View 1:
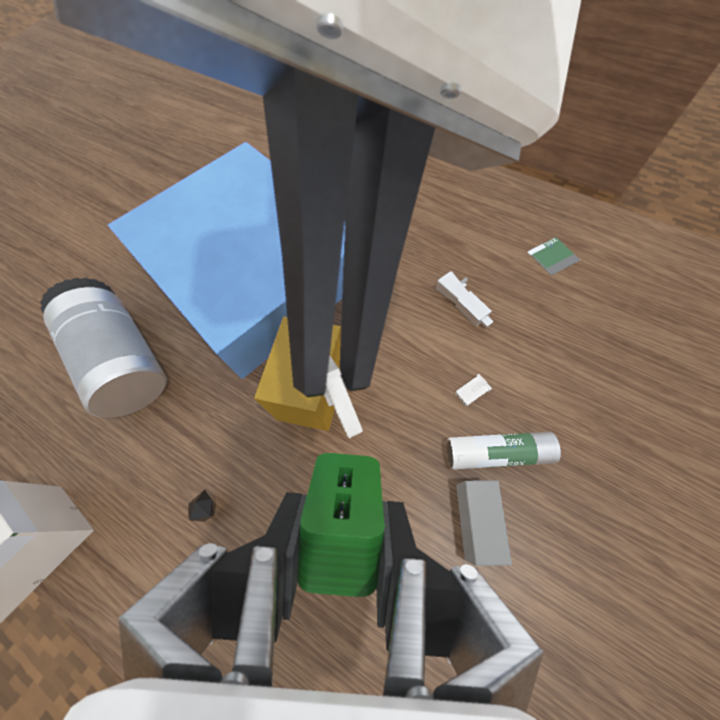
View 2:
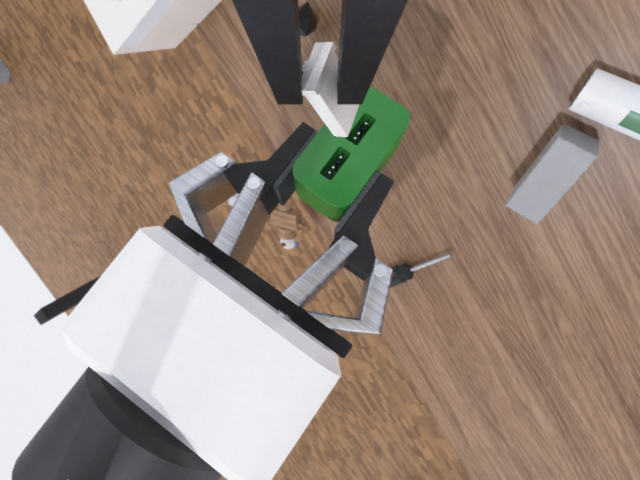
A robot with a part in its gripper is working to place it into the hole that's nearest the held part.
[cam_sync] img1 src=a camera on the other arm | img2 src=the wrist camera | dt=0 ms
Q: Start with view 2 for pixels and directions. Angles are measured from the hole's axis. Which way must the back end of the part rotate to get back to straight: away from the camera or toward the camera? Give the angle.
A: Toward the camera, 4°
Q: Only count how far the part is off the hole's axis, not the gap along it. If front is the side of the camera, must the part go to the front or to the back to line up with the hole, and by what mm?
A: To the front, 3.2 mm.
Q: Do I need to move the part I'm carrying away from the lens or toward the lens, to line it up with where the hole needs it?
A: I need to move it toward the lens.
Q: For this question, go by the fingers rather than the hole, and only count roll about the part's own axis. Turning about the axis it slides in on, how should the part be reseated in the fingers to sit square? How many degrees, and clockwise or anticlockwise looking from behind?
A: 21 degrees anticlockwise
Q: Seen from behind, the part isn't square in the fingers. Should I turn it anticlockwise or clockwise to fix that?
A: anticlockwise
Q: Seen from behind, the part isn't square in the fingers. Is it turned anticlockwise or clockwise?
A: clockwise
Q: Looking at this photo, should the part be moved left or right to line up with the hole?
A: It should be moved left.
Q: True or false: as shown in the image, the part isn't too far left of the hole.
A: True
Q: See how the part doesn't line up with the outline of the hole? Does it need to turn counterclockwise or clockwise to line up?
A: clockwise
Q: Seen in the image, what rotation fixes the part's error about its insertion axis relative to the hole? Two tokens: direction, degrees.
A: clockwise 16
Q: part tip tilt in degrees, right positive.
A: 26
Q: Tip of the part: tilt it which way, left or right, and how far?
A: 26° to the left
